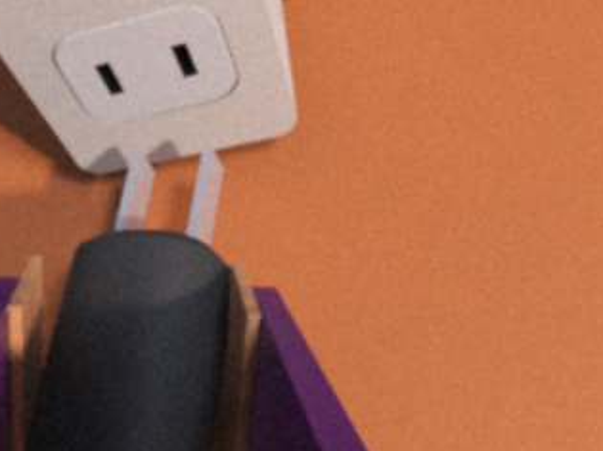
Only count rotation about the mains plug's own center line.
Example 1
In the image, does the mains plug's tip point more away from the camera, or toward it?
away

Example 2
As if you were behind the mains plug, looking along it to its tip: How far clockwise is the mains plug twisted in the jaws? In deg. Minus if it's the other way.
-24

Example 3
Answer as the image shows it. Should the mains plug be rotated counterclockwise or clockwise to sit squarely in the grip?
clockwise
